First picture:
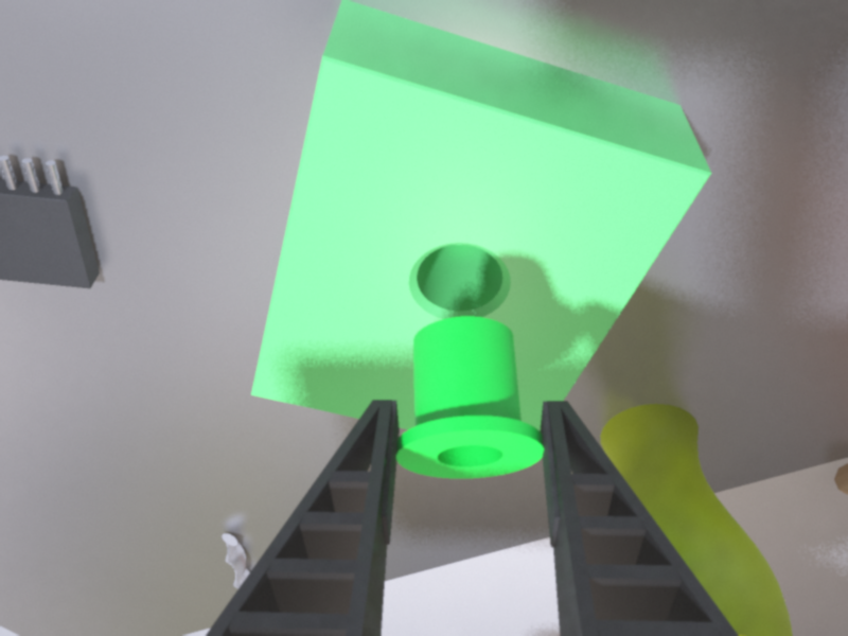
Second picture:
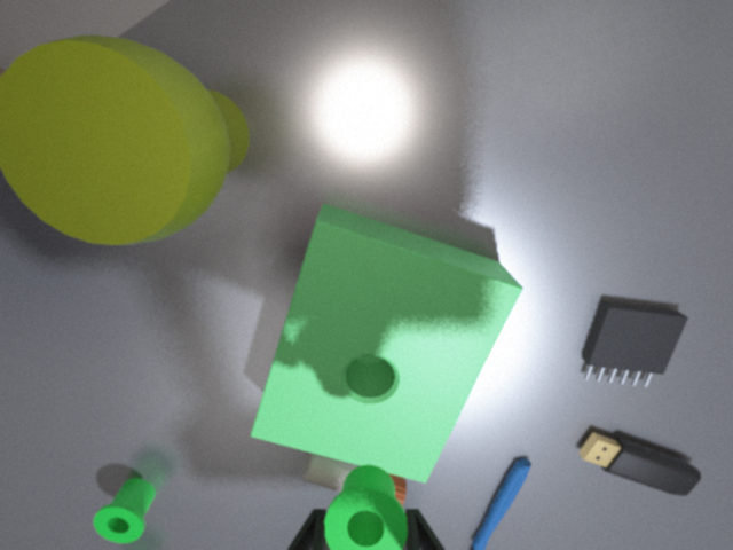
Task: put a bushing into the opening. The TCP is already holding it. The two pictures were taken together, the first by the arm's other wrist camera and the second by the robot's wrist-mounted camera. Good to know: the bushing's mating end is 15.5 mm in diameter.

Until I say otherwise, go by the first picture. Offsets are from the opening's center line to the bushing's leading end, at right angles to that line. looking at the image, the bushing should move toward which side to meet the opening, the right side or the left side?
the left side
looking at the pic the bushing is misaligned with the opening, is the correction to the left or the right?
to the left
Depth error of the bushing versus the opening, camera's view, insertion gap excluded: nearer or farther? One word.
nearer
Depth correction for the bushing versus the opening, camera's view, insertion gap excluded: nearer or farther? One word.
farther
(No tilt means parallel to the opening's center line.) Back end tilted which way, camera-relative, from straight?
Away from the camera.
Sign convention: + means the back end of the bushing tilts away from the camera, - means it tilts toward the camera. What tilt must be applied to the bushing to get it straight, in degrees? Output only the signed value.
-18
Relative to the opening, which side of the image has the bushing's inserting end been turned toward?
Left
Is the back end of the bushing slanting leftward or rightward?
It slants rightward.
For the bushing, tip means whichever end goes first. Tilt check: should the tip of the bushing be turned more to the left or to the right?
right
